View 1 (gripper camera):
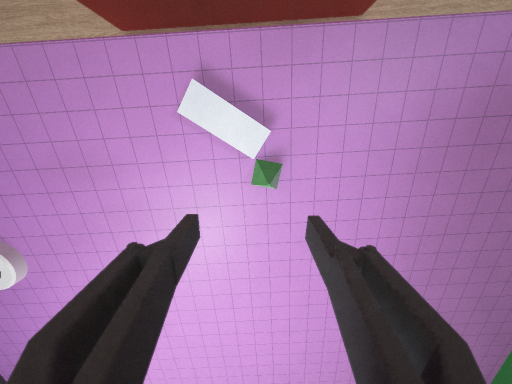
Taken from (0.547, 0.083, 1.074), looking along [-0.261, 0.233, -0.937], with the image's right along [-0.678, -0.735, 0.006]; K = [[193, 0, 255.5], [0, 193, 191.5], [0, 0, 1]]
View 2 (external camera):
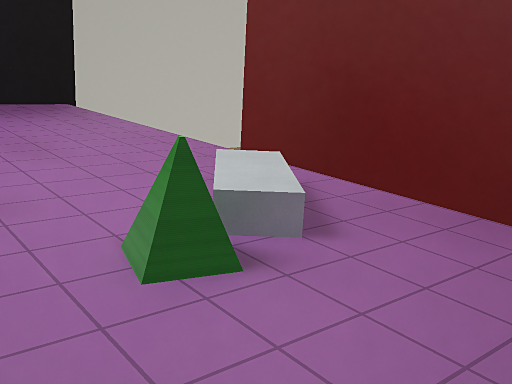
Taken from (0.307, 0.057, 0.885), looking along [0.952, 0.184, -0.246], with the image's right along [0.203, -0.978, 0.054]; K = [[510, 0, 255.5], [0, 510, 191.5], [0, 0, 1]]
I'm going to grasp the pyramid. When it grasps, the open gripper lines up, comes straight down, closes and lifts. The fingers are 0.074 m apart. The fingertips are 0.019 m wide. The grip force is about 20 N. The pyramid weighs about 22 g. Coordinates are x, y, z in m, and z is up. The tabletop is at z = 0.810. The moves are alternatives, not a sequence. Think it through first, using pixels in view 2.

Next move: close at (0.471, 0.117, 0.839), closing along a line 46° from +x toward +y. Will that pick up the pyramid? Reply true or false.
Open fingertips: (134, 172) and (229, 223)
Their height above the table: 0.029 m
Way in: clear.
The fingers overlap it by 0.018 m from their tips.
Width at the pads: 0.016 m
Once gripped, the pads press on it about 20° from head-on.
Weight: about 22 g
Center of mass: (179, 227), 0.003 m horizontally from the middle of where it's gripped
The pads can hold that.
Answer: true

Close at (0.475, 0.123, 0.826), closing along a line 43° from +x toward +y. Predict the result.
Open fingertips: (130, 199) and (205, 259)
Their height above the table: 0.016 m
Way in: clear.
The fingers overlap it by 0.032 m from their tips.
Width at the pads: 0.026 m
Once gripped, the pads press on it about 20° from head-on.
Weight: about 22 g
Center of mass: (179, 227), 0.006 m horizontally from the middle of where it's gripped
The pads can hold that.
Answer: It's held firmly, and lifts cleanly.

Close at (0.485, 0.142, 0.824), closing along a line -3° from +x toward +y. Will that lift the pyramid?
Open fingertips: (69, 247) and (165, 194)
Their height above the table: 0.014 m
Way in: clear.
The fingers overlap it by 0.010 m from their tips.
They meet a corner or a slope.
That's too steep for friction to hold.
Answer: No.

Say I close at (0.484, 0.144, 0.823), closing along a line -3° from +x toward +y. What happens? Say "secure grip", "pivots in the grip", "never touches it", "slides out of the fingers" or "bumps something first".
Open fingertips: (64, 248) and (161, 195)
Their height above the table: 0.013 m
Way in: clear.
The fingers overlap it by 0.007 m from their tips.
They meet a corner or a slope.
That's too steep for friction to hold.
Answer: slides out of the fingers

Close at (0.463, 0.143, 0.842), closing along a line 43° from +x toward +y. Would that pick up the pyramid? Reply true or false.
Open fingertips: (72, 163) and (129, 213)
Their height above the table: 0.032 m
Way in: clear.
Between the pads: nothing. They close 0.014 m to the side of it.
Answer: false
